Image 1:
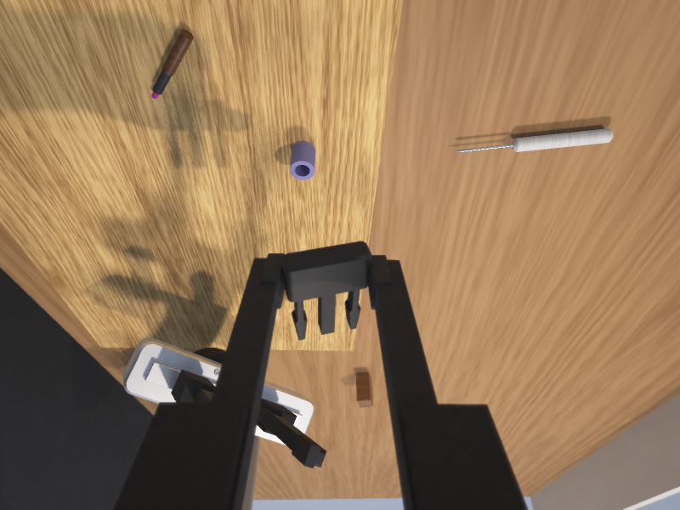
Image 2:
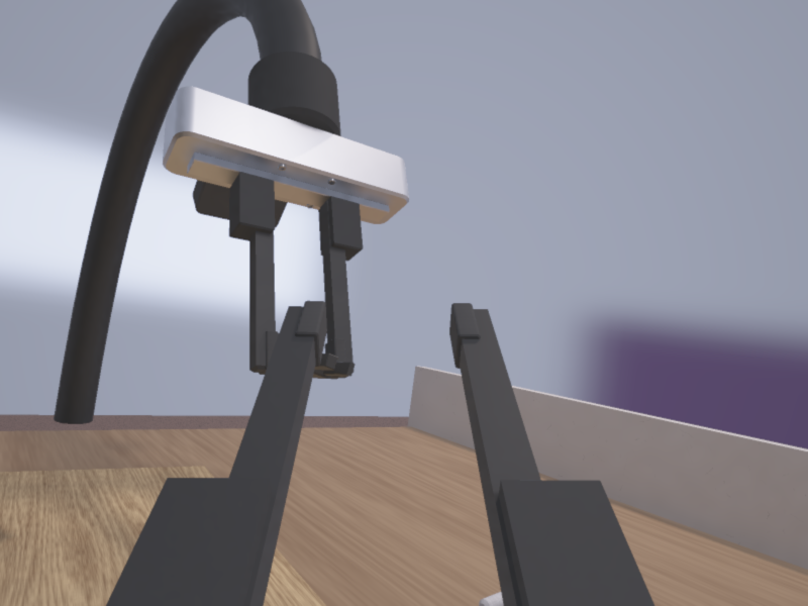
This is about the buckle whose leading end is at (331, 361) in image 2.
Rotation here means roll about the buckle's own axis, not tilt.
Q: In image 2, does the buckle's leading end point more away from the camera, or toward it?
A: Toward

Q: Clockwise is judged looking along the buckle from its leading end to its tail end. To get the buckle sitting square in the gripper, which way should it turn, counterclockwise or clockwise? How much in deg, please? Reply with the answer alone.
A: Counterclockwise, 15°

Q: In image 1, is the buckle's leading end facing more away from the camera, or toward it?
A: Away
